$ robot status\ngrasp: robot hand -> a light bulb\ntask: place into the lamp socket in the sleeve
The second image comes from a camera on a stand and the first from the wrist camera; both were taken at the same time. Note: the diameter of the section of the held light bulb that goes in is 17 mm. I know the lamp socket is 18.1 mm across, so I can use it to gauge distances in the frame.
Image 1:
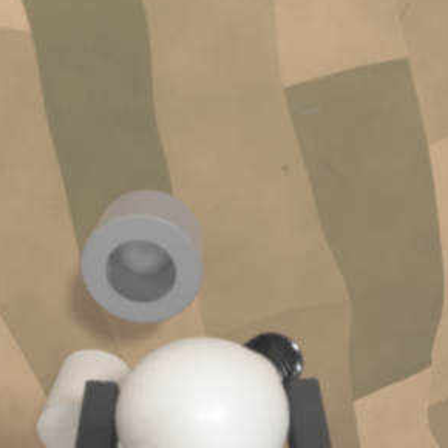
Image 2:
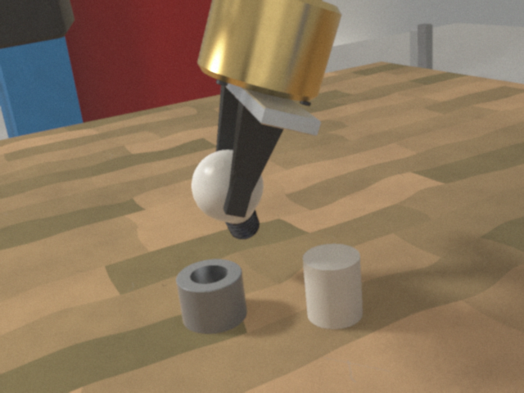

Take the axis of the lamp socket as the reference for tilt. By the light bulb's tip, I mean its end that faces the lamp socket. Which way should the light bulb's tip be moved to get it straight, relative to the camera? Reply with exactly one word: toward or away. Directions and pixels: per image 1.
toward

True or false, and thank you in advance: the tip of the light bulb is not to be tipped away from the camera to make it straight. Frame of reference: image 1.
True

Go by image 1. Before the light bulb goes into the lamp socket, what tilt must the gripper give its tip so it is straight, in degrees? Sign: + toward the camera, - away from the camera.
+16.4°

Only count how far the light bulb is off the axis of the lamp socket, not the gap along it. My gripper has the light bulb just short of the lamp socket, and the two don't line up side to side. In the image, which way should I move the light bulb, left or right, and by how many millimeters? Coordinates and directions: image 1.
Left, 33.5 mm

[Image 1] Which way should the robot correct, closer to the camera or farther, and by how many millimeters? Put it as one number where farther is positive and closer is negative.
-25.7 mm

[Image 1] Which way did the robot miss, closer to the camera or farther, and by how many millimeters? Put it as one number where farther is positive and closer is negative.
+25.7 mm

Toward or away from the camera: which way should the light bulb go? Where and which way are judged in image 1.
Toward the camera

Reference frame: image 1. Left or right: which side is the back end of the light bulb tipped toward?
Left

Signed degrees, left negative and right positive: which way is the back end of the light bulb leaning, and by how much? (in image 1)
-30.2°
